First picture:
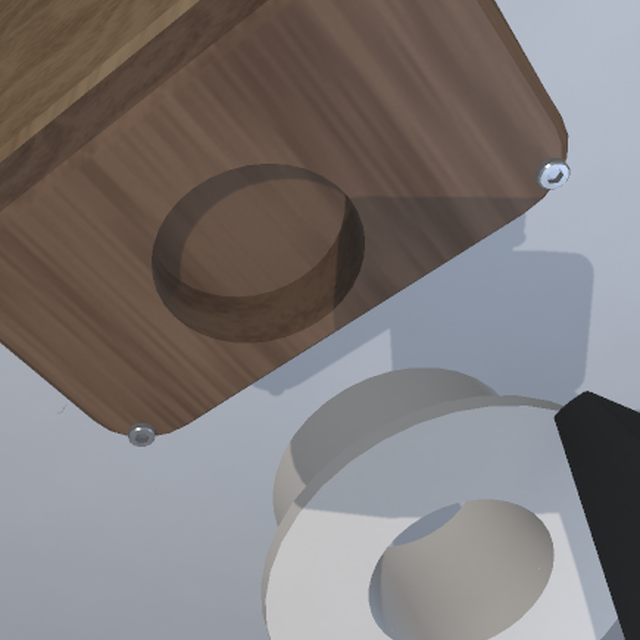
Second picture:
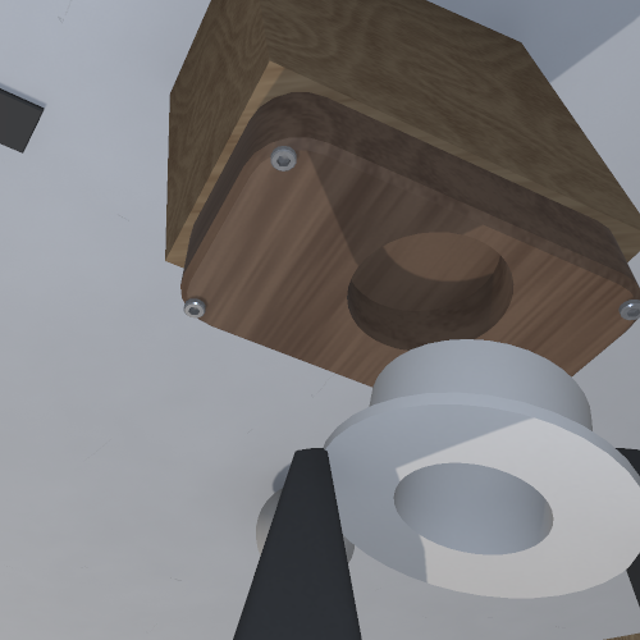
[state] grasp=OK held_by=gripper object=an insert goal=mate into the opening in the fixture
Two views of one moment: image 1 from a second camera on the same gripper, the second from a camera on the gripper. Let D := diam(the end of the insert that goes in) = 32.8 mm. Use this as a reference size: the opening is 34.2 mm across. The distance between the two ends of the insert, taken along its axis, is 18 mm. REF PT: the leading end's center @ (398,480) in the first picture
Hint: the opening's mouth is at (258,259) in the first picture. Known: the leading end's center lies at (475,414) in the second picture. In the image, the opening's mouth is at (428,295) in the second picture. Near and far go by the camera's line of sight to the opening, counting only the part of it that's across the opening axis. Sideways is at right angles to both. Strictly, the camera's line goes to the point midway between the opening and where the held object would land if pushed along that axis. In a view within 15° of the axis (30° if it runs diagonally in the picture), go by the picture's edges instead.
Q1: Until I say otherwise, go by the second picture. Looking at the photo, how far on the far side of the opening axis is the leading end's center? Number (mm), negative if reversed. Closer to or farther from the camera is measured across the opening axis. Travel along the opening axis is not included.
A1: -12.4
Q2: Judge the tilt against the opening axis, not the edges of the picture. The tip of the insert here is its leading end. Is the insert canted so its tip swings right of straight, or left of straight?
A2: Right
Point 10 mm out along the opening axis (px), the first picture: (268,295)
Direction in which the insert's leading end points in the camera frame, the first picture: [-0.13, -0.42, 0.90]
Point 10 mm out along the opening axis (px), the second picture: (434,329)
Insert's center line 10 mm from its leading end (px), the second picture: (473,465)
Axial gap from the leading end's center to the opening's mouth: 42.4 mm
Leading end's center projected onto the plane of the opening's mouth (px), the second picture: (440,248)
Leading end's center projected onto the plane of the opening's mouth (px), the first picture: (326,287)
